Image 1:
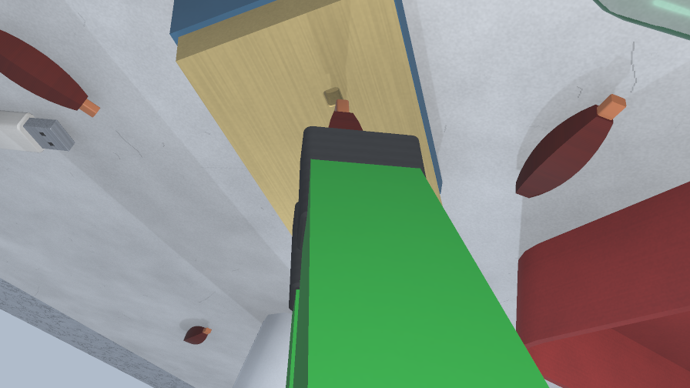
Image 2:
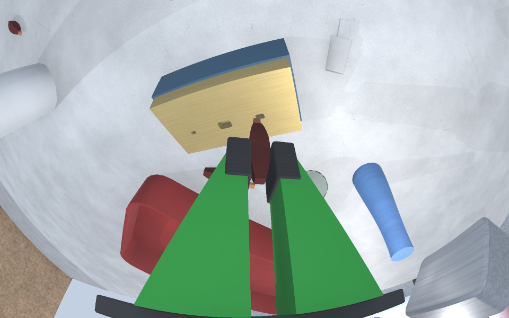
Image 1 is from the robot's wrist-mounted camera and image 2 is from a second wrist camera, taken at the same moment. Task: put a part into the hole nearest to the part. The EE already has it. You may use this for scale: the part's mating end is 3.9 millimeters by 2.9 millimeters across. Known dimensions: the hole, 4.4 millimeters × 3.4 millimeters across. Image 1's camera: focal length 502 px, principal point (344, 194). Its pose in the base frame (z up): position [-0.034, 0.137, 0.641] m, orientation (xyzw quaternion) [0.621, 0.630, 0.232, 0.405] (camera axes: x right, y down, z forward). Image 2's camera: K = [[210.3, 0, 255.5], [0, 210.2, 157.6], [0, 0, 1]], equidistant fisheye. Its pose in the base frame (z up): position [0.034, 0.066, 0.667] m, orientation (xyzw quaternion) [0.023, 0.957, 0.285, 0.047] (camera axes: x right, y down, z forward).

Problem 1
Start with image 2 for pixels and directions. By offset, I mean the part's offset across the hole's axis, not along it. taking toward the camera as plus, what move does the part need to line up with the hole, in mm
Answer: +2 mm
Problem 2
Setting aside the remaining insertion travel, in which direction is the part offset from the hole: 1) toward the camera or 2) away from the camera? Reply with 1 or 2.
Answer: 2
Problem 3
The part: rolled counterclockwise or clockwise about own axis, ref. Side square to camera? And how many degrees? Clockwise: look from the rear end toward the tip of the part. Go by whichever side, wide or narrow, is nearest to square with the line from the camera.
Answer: Hard to tell from this view: somewhere between 46° clockwise and 1° clockwise. A closer look or another angle would help.
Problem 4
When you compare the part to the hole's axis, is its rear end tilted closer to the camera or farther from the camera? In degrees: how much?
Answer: Closer, 7°
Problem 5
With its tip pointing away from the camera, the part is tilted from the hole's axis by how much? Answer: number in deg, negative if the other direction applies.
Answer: 7
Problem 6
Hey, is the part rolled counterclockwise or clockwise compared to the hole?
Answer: Clockwise
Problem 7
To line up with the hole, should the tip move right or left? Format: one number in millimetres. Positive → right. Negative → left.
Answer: 2
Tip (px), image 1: (341, 106)
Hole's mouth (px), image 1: (333, 97)
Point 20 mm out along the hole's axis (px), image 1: (348, 158)
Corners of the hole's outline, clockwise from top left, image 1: (323, 92), (337, 87), (343, 102), (329, 107)
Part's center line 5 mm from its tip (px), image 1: (342, 120)
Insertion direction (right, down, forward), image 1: [-0.16, -0.73, 0.66]
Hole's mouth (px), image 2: (259, 116)
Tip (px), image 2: (256, 120)
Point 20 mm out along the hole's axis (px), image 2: (261, 145)
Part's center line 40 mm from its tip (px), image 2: (259, 181)
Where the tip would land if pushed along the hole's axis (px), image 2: (256, 118)
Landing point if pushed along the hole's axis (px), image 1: (340, 102)
